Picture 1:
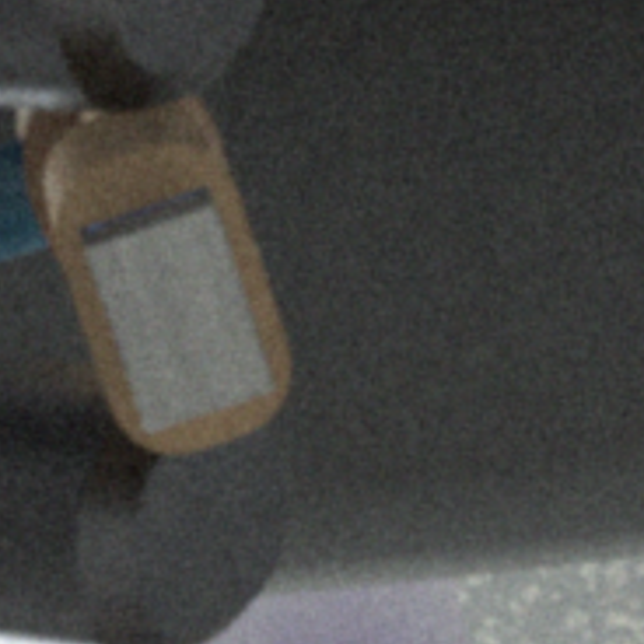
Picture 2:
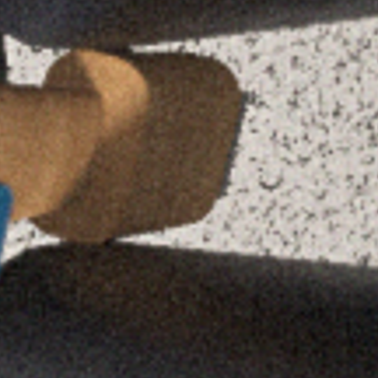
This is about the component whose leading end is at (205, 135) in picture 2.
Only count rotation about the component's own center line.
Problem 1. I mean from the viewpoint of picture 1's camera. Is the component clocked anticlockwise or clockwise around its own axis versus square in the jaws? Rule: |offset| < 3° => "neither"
Anticlockwise
